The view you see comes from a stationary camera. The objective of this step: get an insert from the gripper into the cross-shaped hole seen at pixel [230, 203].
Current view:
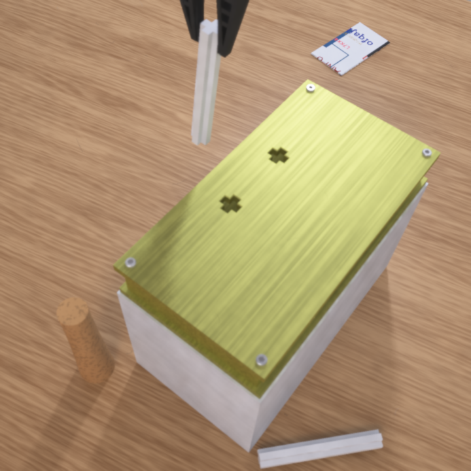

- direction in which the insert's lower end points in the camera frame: [-0.13, 0.51, 0.85]
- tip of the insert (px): (200, 138)
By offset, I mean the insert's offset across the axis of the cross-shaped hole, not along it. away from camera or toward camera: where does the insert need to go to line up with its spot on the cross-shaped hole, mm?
toward camera, 39.3 mm
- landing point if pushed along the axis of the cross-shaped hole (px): (200, 140)
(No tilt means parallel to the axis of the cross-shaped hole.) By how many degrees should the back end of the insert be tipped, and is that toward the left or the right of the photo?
5°, toward the left.
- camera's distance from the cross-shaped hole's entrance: 28.2 cm
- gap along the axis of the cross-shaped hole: 1.5 mm
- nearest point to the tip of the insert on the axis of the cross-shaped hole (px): (230, 201)
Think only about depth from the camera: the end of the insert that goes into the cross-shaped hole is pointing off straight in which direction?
Away from the camera
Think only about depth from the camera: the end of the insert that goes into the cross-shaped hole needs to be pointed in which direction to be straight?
Toward the camera
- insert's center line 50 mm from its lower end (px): (208, 63)
